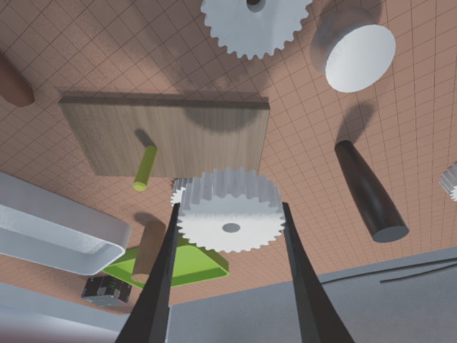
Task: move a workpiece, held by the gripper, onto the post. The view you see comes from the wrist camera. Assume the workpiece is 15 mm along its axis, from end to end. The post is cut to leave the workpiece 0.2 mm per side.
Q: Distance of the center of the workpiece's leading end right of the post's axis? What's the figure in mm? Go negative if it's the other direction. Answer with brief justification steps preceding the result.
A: Leading end at (230, 201), post at (138, 188)
Gap along the axis ≈ 22.6 mm
Pushed straight on, it lands at (230, 170)
Its miss has a component of 86.9 px right
Scale that way ≈ 1.68 px/mm
Offset = 86.9 / 1.68 = 51.7 mm
Answer: 51.7

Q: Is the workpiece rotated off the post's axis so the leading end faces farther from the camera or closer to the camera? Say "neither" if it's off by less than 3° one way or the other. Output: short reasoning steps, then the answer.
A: Leading end at (230, 201)
10 mm back along its center line: (231, 218)
If it were straight, that would be at (231, 218)
The difference has a component of 0.0 px closer to the camera
At about 1.24 px/mm, that's 0.0 / 1.24 = 0.0 mm
Its rear end leans asin(0.0 / 10) = 0° that way
Answer: neither

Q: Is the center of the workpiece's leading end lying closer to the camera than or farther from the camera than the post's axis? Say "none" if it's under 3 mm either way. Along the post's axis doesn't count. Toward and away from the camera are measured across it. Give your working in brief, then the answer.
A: Leading end at (230, 201), post at (138, 188)
Gap along the axis ≈ 22.6 mm
Pushed straight on, it lands at (230, 170)
Its miss has a component of 31.5 px closer to the camera
Scale that way ≈ 1.11 px/mm
Offset = 31.5 / 1.11 = 28.4 mm
Answer: Closer
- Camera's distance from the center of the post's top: 15.9 cm
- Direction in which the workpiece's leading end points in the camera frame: [0.00, -0.72, 0.69]
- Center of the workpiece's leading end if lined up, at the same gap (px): (128, 218)
